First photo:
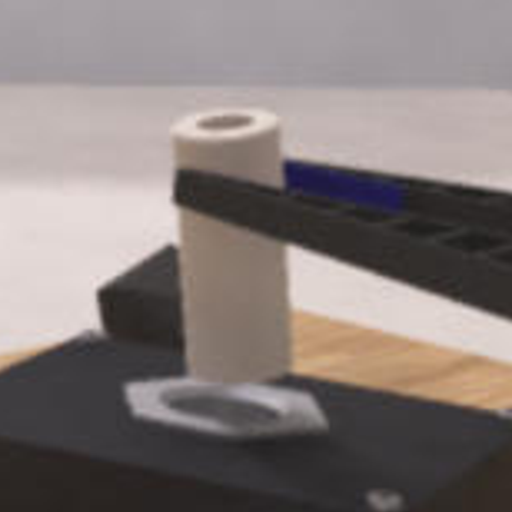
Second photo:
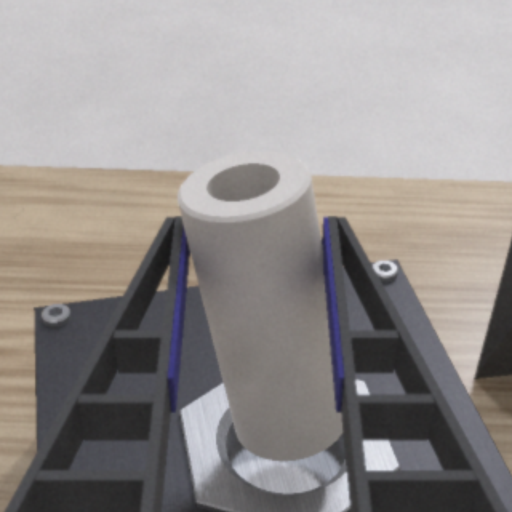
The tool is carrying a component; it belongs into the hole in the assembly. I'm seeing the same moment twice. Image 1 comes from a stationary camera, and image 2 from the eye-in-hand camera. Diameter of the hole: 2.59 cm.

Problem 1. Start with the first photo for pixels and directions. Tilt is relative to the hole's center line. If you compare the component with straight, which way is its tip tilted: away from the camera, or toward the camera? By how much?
Away from the camera, 6 degrees

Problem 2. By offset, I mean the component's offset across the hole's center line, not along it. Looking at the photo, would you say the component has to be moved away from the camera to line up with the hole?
Yes

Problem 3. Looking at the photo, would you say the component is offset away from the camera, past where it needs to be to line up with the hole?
No

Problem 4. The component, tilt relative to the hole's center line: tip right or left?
right

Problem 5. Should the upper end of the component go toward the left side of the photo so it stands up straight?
No
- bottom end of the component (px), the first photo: (240, 367)
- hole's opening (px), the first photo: (224, 403)
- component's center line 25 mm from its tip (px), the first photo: (233, 259)
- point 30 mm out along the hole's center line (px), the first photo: (238, 271)
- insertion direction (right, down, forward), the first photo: [-0.05, 0.95, 0.30]
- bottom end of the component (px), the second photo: (291, 418)
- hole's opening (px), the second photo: (286, 436)
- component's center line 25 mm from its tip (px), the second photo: (271, 322)
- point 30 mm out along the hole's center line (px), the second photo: (289, 332)
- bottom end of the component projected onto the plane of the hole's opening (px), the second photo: (290, 446)
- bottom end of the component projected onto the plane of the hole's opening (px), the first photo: (236, 405)

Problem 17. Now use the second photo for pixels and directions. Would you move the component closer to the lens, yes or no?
No
